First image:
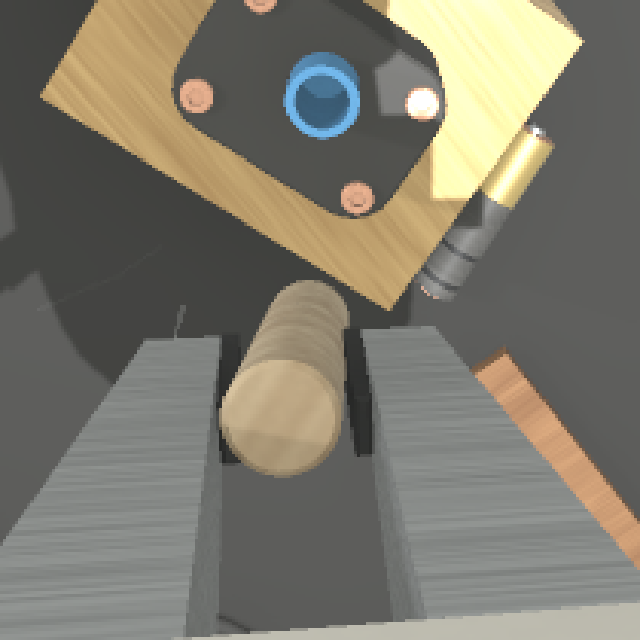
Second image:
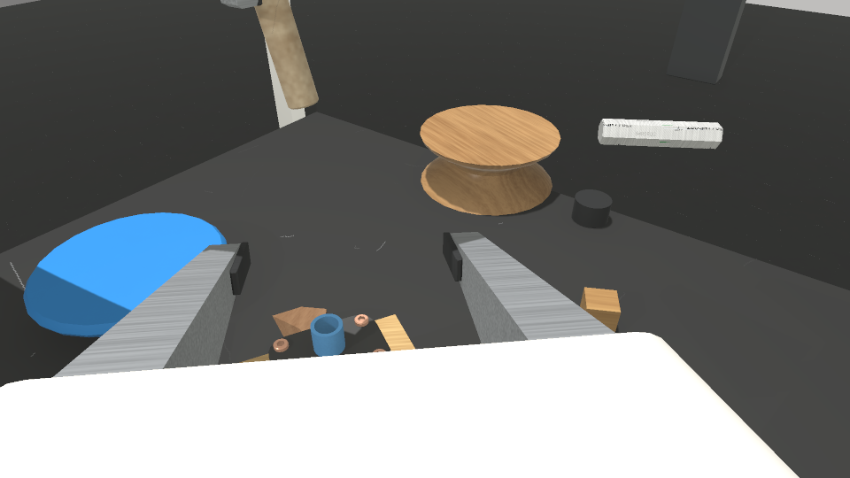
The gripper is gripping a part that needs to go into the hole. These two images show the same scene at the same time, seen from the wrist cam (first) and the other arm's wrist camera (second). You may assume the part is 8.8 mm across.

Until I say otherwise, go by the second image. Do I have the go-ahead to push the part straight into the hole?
Not yet. Swing the part's tail end 10 degrees right and 10 degrees to the near side, pivoting on its leading end. Shift the part 2.6 mm left and 2.4 mm to the far side. Then push it straight in.
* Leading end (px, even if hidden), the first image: (309, 320)
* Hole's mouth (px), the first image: (322, 102)
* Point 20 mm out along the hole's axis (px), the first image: (319, 132)
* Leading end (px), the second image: (304, 104)
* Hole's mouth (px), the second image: (326, 324)
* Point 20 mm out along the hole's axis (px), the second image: (320, 284)
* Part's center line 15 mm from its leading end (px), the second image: (286, 50)
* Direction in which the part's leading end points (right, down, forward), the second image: [0.21, 0.86, 0.47]
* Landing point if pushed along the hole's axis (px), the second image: (334, 328)
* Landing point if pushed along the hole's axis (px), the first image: (323, 123)
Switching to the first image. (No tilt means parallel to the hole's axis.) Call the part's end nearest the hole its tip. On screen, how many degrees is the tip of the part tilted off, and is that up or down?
14°, down
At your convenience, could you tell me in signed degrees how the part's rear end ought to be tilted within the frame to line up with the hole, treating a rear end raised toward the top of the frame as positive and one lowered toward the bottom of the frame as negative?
-14°
